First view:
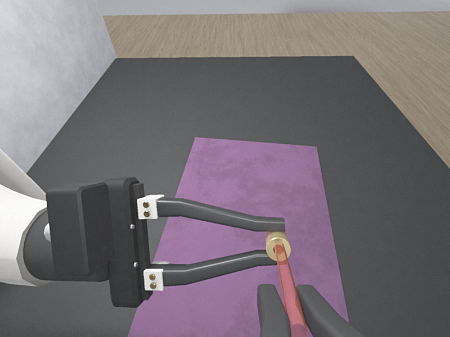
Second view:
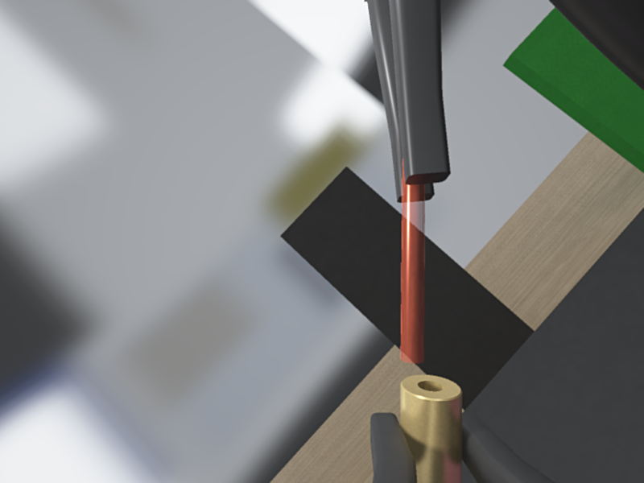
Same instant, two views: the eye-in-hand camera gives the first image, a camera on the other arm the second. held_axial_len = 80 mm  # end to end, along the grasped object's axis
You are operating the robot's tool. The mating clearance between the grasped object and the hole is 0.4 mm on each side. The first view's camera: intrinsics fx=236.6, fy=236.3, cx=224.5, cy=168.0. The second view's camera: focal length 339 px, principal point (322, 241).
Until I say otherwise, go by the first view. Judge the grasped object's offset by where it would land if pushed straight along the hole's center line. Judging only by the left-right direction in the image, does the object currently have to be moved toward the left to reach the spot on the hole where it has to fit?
Yes
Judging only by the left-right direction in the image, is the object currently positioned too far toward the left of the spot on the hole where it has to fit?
No
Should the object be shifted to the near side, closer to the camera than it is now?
No
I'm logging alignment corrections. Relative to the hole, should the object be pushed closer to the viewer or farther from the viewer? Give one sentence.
It should be pushed farther from the viewer.
